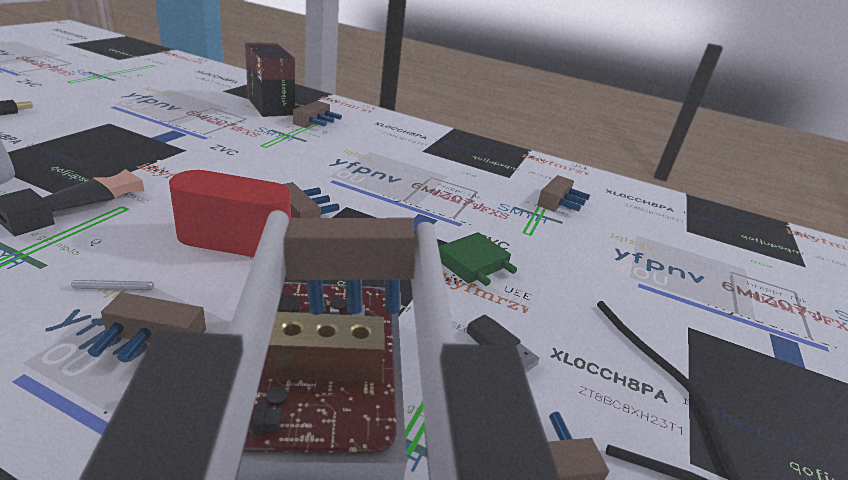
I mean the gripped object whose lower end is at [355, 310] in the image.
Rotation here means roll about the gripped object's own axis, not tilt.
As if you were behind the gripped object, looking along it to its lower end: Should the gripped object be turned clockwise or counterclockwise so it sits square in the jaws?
counterclockwise

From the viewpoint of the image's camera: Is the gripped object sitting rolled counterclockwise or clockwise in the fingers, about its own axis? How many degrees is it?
clockwise, 2°
